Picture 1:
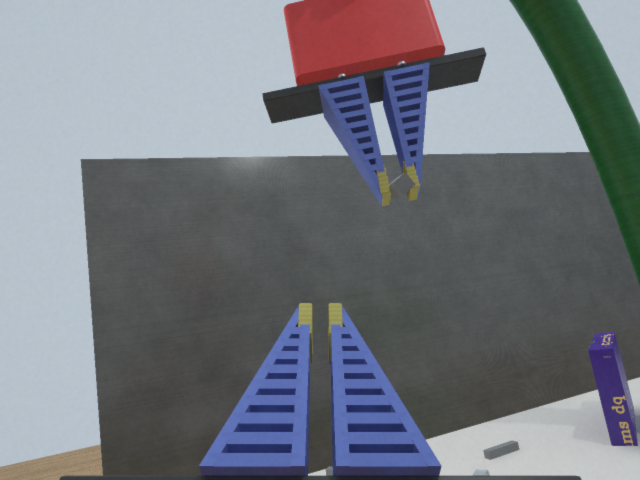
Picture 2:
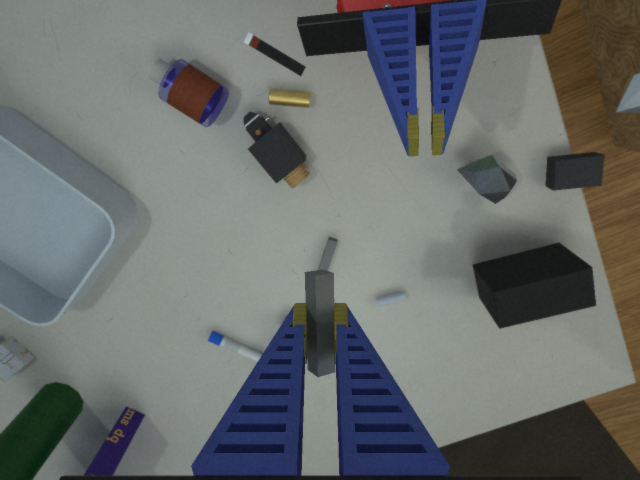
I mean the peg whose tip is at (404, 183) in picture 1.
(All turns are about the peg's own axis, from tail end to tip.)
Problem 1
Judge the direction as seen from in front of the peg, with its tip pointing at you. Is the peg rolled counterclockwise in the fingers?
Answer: Yes
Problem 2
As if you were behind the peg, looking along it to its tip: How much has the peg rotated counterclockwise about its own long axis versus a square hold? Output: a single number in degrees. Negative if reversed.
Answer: -31
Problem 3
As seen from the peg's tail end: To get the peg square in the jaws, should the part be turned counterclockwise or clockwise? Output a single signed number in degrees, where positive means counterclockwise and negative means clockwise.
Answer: 31
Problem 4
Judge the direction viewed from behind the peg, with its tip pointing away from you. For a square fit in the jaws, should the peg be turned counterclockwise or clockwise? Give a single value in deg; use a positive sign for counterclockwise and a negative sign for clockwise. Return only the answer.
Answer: 31
